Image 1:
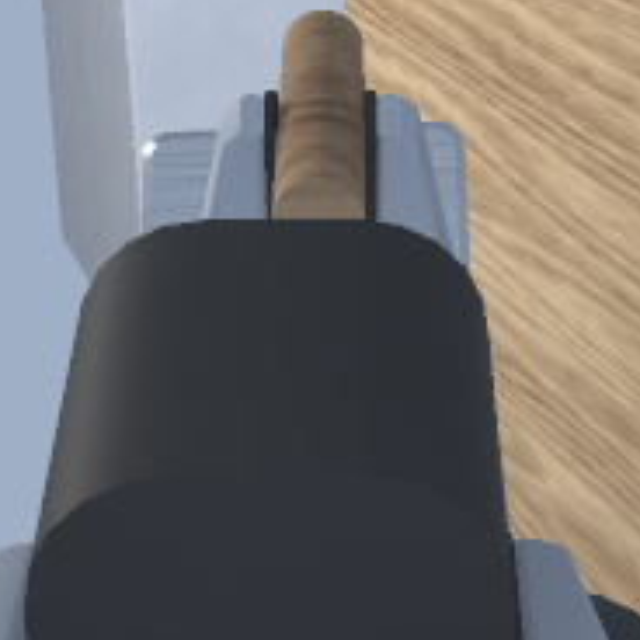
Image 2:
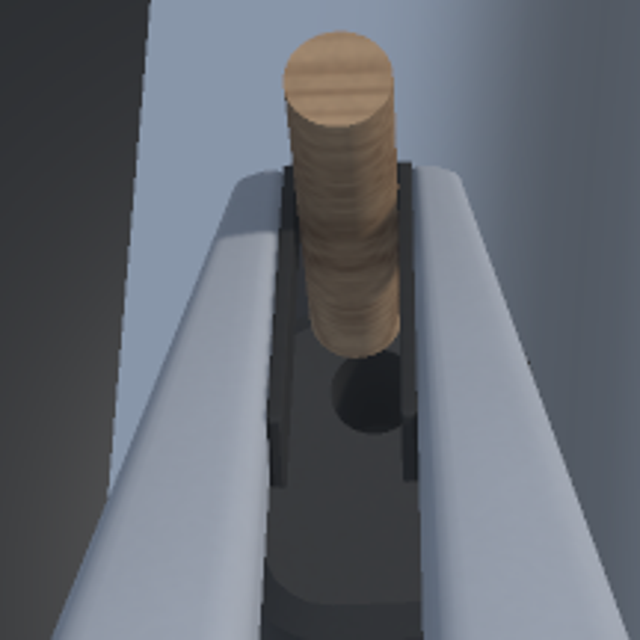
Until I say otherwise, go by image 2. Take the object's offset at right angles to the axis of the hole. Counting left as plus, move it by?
-1.0 mm

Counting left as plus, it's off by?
1.0 mm

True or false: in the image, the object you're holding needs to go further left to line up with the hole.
False

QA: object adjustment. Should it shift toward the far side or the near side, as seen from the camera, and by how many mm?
Far side, 5.9 mm
